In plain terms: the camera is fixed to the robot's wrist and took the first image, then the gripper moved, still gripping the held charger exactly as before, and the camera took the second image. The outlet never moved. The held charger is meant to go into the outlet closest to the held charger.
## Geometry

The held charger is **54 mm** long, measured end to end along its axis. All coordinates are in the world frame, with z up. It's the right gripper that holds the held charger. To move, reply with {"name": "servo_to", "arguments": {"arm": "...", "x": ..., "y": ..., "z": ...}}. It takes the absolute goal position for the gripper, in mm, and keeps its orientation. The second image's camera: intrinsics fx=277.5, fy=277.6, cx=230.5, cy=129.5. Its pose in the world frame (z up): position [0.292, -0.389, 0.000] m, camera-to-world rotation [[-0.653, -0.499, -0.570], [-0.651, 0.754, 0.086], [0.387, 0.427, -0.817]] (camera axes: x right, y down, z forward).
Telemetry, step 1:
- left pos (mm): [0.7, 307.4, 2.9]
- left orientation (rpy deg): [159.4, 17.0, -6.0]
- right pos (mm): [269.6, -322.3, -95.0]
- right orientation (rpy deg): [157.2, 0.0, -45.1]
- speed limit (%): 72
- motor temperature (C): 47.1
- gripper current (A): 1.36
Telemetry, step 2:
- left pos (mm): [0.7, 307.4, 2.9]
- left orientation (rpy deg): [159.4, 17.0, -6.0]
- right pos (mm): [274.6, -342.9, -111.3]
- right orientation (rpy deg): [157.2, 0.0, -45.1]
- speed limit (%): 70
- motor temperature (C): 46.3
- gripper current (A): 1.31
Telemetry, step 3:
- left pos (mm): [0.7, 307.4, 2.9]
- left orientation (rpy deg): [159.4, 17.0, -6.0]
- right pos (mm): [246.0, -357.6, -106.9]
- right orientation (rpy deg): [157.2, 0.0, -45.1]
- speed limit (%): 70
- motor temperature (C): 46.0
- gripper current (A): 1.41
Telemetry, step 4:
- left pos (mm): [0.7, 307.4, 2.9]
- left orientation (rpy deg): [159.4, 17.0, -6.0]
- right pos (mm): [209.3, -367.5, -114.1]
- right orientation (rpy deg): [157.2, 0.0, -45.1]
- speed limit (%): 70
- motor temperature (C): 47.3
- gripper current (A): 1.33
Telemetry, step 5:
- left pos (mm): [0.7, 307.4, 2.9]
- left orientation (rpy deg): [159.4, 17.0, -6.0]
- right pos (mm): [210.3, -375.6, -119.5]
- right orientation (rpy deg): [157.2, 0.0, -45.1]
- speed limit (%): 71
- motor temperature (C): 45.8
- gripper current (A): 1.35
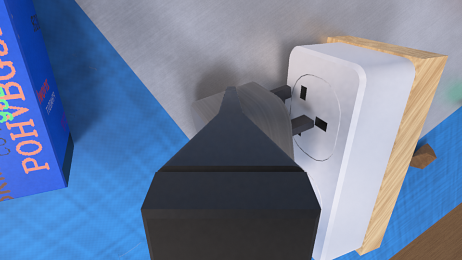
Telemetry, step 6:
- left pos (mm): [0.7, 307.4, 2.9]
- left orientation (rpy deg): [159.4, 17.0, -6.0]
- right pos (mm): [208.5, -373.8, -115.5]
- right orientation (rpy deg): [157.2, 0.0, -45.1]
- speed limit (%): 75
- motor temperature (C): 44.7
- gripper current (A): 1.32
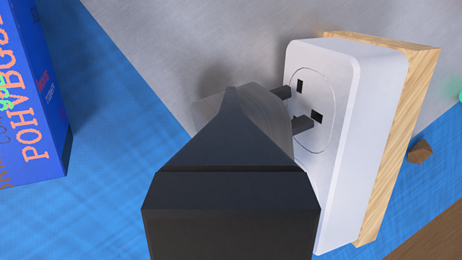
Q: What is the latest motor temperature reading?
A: 44.7 C
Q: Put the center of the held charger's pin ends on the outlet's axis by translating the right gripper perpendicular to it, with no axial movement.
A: {"name": "servo_to", "arguments": {"arm": "right", "x": 209.5, "y": -374.8, "z": -115.6}}
